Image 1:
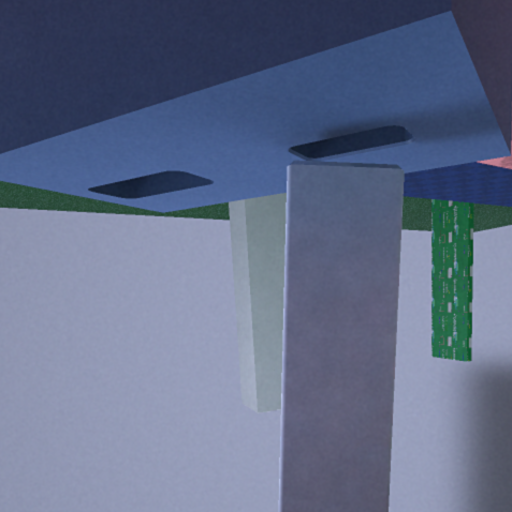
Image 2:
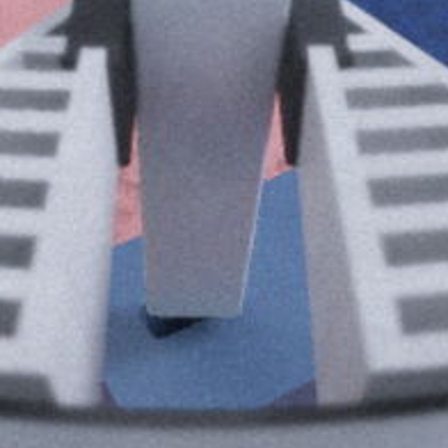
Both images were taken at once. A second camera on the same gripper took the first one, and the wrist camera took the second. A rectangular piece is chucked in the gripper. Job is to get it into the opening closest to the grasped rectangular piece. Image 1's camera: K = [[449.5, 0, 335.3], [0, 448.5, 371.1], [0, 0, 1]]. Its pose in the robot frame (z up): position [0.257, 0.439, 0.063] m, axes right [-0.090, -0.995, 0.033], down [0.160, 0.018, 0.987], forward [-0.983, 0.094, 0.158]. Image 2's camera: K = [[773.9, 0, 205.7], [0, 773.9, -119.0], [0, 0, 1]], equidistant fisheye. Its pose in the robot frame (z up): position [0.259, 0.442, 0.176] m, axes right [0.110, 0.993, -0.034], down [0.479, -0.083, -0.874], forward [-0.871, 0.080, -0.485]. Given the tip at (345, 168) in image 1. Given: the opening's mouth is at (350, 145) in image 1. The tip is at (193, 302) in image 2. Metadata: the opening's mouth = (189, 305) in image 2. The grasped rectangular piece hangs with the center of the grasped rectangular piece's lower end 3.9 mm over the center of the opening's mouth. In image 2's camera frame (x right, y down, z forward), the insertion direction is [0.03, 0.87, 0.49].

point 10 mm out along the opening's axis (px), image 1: (352, 211)
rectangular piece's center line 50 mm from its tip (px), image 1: (334, 483)
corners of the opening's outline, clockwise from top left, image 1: (285, 148), (398, 124), (416, 141), (311, 162)
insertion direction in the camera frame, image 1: [-0.03, -0.99, -0.16]
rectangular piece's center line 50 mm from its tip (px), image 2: (201, 150)
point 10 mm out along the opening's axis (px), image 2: (187, 279)
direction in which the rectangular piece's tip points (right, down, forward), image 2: [-0.04, 0.84, 0.55]
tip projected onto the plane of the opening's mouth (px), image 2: (194, 312)
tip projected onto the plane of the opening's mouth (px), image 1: (344, 141)
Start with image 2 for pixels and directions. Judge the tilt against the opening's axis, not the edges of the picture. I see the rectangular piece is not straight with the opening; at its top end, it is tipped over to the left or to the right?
It is tipped to the right.
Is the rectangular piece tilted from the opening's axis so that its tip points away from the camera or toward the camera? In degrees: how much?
away, 5°
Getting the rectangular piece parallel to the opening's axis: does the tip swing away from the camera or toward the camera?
toward
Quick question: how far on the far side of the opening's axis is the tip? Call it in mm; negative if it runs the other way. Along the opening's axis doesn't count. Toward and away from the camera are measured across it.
-1.7
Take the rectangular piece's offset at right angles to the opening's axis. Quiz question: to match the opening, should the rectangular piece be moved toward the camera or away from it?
Away from it
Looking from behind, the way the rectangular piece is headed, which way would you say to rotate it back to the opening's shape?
Counterclockwise.
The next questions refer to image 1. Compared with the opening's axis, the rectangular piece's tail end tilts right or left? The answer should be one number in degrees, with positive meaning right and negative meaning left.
-4
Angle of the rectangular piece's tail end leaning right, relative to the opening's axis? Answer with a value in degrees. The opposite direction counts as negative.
-4
